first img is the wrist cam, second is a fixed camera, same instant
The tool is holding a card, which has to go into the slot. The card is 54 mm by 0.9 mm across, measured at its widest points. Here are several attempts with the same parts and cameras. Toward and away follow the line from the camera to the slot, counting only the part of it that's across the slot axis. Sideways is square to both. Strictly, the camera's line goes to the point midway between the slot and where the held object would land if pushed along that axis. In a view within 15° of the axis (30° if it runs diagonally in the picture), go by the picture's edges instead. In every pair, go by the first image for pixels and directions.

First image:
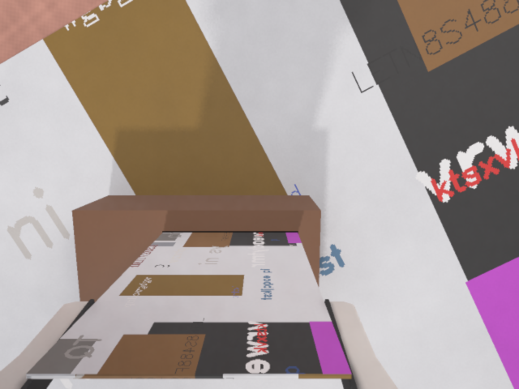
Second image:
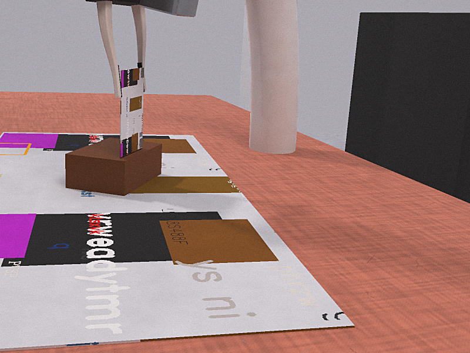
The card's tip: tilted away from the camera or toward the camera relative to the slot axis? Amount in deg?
0.0°
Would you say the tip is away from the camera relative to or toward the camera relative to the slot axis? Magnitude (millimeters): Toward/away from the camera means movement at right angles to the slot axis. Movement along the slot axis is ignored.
0.0 mm
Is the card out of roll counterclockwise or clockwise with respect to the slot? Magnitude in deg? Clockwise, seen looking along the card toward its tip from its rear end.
0.0°
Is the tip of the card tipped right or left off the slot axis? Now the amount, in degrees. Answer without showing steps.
0.0°
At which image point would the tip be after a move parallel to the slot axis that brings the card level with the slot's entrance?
(230, 233)

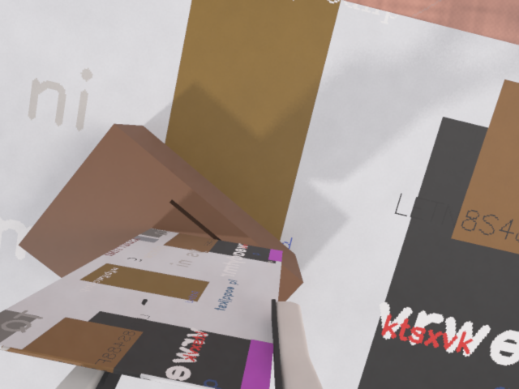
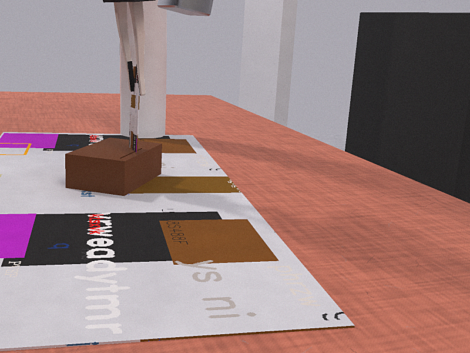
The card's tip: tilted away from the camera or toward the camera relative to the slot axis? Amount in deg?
Away, 0.7°
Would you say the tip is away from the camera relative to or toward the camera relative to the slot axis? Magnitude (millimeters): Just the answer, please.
Toward, 1.4 mm
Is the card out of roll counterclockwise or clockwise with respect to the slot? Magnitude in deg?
Counterclockwise, 32.5°
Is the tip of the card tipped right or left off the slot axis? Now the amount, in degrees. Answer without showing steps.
Right, 5.7°
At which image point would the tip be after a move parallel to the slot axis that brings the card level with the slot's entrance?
(216, 238)
